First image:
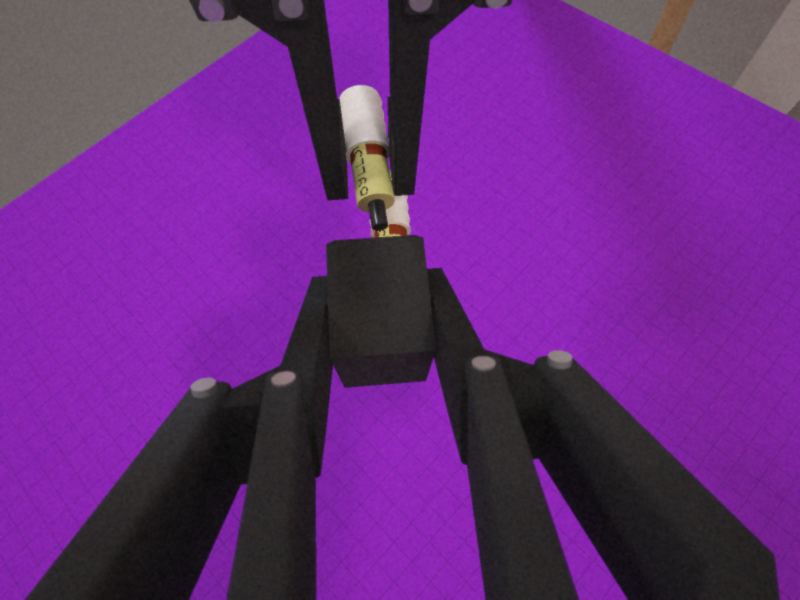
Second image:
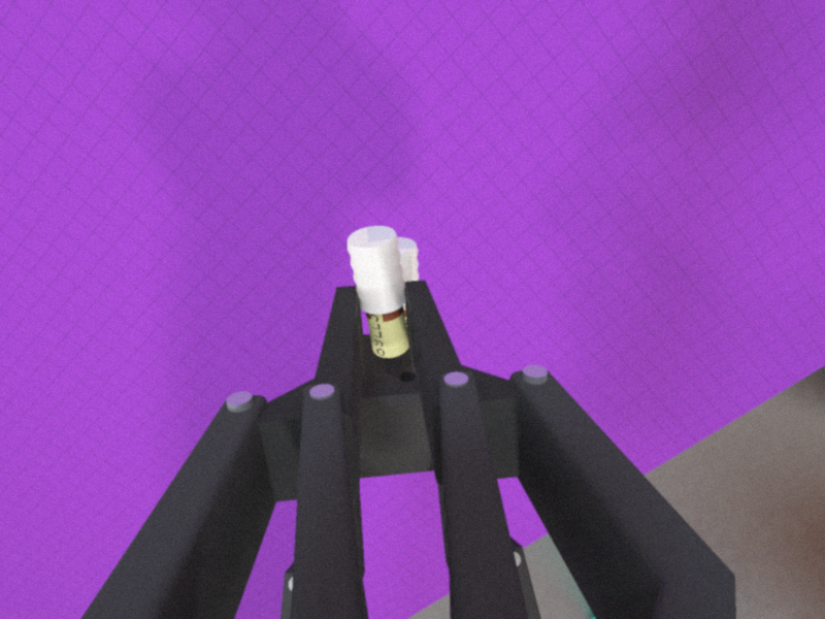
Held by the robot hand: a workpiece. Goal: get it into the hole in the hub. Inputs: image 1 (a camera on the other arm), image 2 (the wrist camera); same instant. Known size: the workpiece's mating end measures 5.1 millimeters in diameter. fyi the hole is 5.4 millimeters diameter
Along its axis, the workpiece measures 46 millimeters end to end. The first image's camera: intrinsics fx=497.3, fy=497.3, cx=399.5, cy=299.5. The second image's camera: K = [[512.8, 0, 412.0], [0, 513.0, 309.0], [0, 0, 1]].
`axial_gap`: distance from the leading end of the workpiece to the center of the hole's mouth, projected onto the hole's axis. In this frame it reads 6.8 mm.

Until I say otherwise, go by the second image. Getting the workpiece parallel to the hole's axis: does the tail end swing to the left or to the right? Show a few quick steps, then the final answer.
Leading end at (394,365)
30 mm back along its center line: (380,287)
If it were straight, that would be at (388,284)
The difference has a component of 7.8 px to the left
At about 3.42 px/mm, that's 7.8 / 3.42 = 2.3 mm
Its tail end leans asin(2.3 / 30) = 4° that way, so its leading end points to the right
Final answer: right

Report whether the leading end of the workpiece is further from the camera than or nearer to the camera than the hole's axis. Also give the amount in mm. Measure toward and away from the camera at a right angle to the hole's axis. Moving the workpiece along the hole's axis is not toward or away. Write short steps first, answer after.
The second image: leading end at (394,365), hole at (406,376)
The first image: leading end at (380,227), hole at (394,249)
Let g be the gap along the axis, d the offset away from the second image's camera, and s the offset to the right in the second image
s ≈ -3.9 mm
In the second image it looks 4.0 mm out along the axis: 0.78 g + 0.63 d + 0.01 s = 4.0
In the first image it looks 7.0 mm out along the axis: 0.9 g - 0.44 d - 0.01 s = 7.0
Solving: g = 6.8 mm, d = -2.0 mm
Final answer: nearer, 2.0 mm

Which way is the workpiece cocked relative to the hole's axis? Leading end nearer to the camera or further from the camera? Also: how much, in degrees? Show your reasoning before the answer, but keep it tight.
If it were straight, the workpiece would be seen about 53° from end-on
It's seen about 50° from end-on
Its tail end leans 53 - 50 = 3° nearer to the camera, so its leading end points further from the camera
Final answer: further, 3°
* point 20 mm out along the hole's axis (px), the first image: (389,191)
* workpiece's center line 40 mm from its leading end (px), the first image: (361,116)
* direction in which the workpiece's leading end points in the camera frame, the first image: [0.16, 0.94, -0.30]
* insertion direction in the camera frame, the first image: [0.08, 0.94, -0.34]
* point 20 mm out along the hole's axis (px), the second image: (403,327)
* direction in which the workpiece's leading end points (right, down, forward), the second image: [0.11, 0.82, 0.56]
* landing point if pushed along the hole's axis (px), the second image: (395,381)
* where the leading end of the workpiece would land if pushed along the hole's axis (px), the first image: (381,247)
